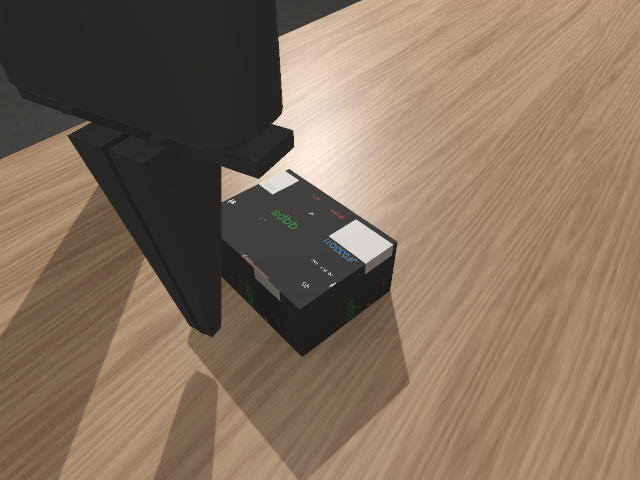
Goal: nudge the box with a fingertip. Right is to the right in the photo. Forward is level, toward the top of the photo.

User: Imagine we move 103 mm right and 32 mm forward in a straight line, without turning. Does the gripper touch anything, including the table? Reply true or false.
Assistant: true
